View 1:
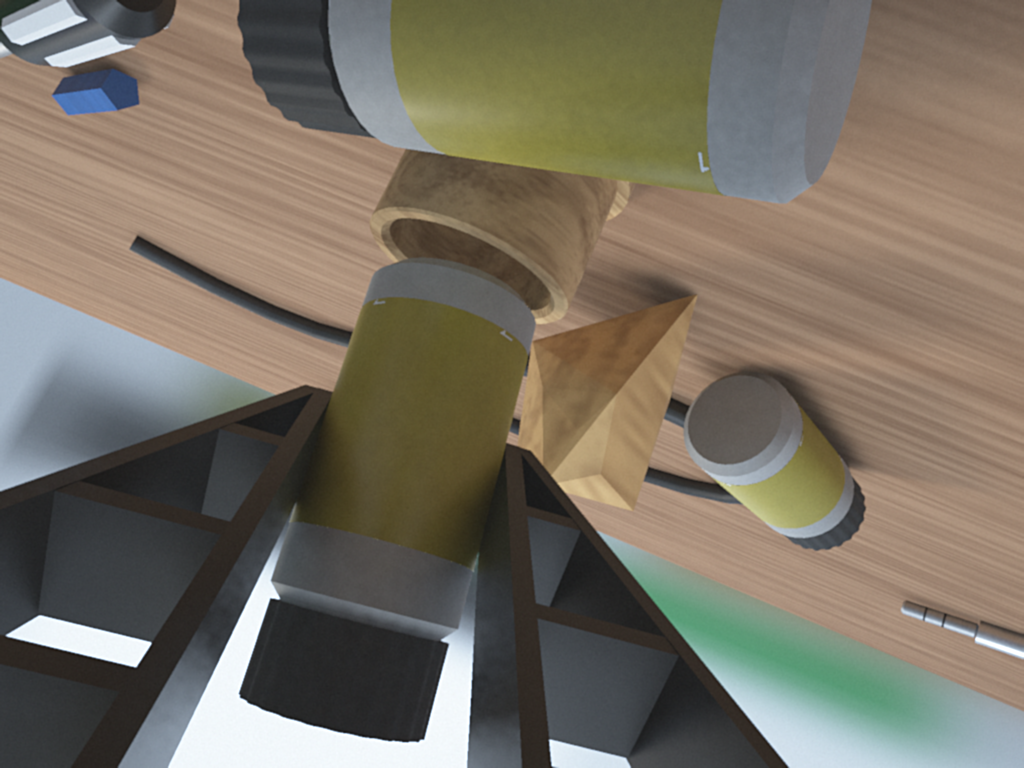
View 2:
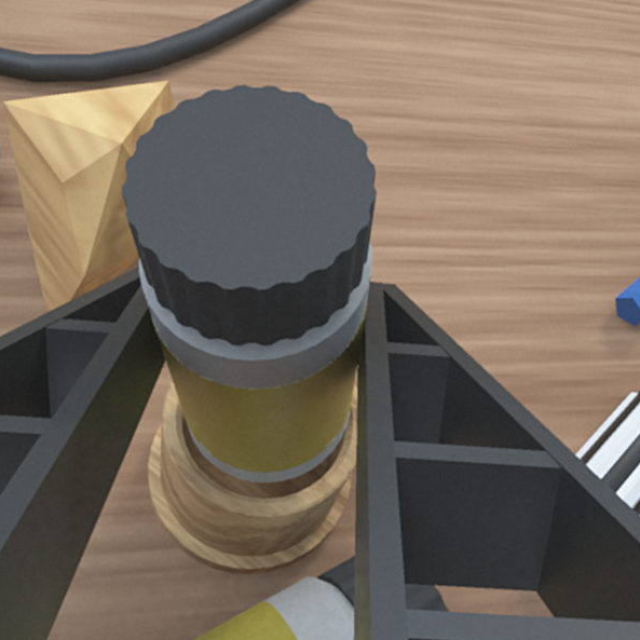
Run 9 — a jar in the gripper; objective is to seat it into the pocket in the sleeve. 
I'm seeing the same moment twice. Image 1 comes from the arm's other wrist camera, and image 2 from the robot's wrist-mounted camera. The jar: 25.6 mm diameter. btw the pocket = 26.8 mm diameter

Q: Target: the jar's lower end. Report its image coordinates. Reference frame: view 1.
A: x=457, y=294
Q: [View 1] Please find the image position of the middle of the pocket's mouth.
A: x=467, y=272
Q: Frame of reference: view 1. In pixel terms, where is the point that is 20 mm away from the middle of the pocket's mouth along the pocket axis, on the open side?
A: x=413, y=389
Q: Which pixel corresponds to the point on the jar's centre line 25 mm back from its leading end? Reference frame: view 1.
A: x=411, y=450
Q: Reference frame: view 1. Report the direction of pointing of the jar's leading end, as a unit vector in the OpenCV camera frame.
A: [0.24, -0.92, 0.30]
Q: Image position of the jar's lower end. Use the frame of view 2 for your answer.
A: x=269, y=405
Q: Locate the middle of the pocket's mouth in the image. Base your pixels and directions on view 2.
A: x=266, y=415
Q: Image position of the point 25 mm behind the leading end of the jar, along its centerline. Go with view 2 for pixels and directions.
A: x=264, y=338
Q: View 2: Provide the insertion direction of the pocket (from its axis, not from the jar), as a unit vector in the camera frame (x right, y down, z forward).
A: [-0.22, 0.58, 0.78]
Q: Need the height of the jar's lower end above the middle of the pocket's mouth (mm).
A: 3.9
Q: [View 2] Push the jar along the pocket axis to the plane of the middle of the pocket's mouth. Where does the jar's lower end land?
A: x=266, y=416
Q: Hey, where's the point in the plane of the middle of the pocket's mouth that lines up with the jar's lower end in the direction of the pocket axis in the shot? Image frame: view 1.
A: x=467, y=272
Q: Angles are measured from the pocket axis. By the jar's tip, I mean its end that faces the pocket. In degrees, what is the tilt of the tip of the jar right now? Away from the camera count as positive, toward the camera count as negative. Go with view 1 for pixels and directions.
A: +6°
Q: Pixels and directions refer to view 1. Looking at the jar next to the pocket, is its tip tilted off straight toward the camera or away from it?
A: Its tip is tilted off away from the camera.
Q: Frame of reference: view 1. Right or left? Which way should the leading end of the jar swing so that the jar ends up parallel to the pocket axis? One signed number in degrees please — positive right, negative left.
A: 8
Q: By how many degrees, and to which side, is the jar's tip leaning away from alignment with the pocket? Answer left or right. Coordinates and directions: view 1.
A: 8 degrees, left
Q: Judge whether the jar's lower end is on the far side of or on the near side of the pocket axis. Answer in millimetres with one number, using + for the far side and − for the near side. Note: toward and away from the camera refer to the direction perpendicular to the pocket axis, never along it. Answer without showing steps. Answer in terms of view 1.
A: -0.1
